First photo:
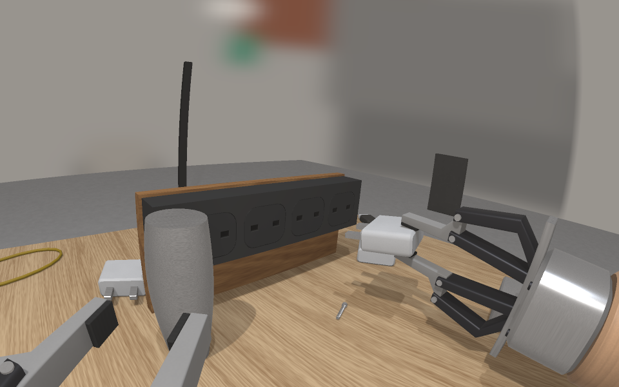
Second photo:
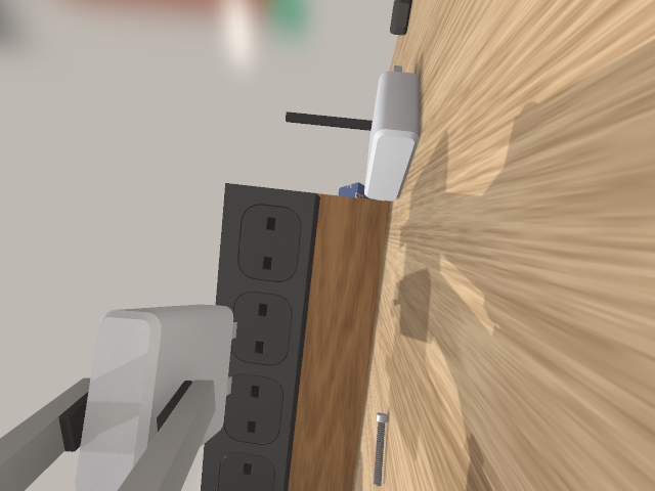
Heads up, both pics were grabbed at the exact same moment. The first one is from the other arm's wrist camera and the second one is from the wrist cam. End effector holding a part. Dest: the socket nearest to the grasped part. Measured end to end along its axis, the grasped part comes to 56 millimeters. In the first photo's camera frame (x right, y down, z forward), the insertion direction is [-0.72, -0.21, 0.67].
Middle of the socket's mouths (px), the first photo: (308, 216)
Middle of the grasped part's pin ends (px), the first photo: (352, 229)
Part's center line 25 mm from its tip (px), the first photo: (380, 233)
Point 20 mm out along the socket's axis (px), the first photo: (325, 222)
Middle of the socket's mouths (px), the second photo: (261, 328)
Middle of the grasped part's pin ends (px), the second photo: (230, 356)
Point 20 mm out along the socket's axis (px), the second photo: (249, 342)
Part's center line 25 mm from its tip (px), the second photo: (193, 372)
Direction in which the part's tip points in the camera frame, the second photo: [0.16, 0.13, 0.98]
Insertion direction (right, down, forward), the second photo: [0.05, -0.09, 0.99]
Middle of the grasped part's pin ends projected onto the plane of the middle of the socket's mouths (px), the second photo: (261, 321)
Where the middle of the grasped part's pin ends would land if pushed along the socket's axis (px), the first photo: (311, 215)
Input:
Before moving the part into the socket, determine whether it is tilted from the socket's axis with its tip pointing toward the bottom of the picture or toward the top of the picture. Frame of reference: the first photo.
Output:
Down
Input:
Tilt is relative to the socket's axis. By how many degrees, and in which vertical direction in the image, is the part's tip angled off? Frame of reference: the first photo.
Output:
12° down
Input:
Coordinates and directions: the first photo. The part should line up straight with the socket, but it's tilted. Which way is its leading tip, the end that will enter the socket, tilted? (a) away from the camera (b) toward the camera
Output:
b
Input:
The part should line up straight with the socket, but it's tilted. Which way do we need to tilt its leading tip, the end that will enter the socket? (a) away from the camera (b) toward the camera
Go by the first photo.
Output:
a
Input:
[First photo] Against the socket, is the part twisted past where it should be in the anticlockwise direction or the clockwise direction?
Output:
anticlockwise
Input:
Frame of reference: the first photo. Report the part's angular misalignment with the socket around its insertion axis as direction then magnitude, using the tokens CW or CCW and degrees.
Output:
CCW 5
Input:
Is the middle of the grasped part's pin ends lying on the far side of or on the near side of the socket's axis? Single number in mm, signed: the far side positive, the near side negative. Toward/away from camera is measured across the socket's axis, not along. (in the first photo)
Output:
4.1
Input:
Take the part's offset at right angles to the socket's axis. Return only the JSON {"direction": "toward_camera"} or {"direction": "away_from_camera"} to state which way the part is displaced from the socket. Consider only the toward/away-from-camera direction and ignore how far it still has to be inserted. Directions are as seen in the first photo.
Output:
{"direction": "away_from_camera"}
